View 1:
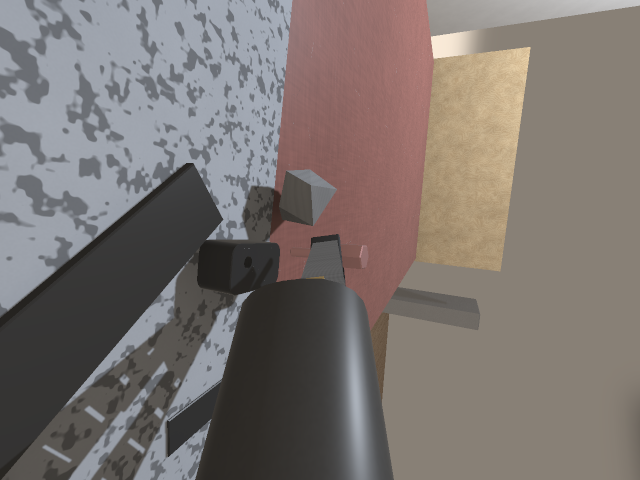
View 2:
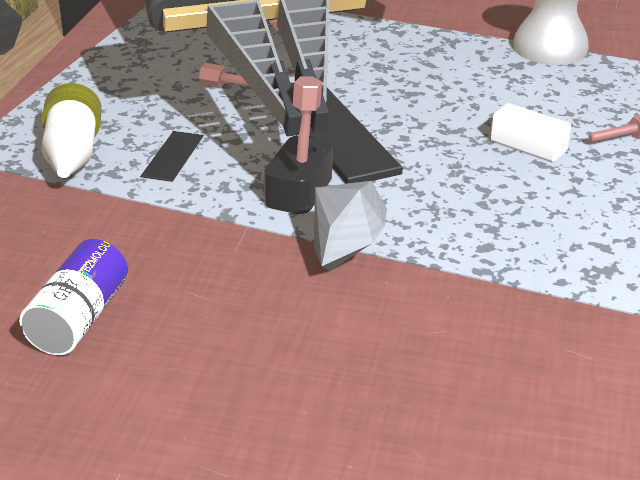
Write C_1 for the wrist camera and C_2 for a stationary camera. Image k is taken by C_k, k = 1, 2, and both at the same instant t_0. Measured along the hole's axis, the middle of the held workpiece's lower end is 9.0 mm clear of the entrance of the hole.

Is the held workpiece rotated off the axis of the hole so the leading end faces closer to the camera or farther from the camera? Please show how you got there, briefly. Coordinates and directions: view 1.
If it were straight, the held workpiece would be seen about 62° from end-on
It's seen about 58° from end-on
Its tail end leans 62 - 58 = 4° closer to the camera, so its leading end points farther from the camera
Answer: farther
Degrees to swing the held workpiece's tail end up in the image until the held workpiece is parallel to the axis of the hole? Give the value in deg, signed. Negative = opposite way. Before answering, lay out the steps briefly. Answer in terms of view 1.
Leading end at (291, 251)
30 mm back along its center line: (341, 255)
If it were straight, that would be at (343, 258)
The difference has a component of 2.6 px up in the image
At about 1.96 px/mm, that's 2.6 / 1.96 = 1.3 mm
Its tail end leans asin(1.3 / 30) = 2° that way, so its leading end points down in the image
Answer: -2
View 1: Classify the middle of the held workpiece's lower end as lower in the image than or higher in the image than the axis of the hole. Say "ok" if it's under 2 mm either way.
higher
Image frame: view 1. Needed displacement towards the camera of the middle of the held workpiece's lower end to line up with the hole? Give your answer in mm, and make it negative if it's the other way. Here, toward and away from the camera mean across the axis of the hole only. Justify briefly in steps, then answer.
View 1: leading end at (291, 251), hole at (248, 262)
View 2: leading end at (301, 161), hole at (310, 149)
Let g be the gap along the axis, d the offset away from view 1's camera, and s the offset downward in view 1
s ≈ -8.6 mm
In view 1 it looks 22.1 mm out along the axis: 0.82 g + 0.57 d + 0.02 s = 22.1
In view 2 it looks -5.7 mm out along the axis: 0.87 g - 0.45 d + 0.23 s = -5.7
Solving: g = 9.1 mm, d = 25.9 mm
Answer: 25.9
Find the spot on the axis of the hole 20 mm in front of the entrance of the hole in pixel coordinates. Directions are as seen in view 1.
(284, 268)
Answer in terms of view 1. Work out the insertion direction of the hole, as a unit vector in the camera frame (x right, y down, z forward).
[-0.92, -0.10, 0.38]
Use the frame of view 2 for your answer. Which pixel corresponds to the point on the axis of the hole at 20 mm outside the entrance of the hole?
(310, 114)
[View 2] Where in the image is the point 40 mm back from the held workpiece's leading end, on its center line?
(308, 85)
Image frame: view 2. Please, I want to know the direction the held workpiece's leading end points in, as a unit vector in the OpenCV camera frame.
[-0.08, 0.85, 0.52]
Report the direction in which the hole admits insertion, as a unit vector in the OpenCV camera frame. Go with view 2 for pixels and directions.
[-0.01, 0.83, 0.56]
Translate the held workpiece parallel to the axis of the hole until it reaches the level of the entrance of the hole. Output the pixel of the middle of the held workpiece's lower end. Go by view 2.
(301, 177)
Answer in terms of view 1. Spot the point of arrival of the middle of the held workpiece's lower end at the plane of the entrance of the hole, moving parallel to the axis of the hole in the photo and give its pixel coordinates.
(277, 249)
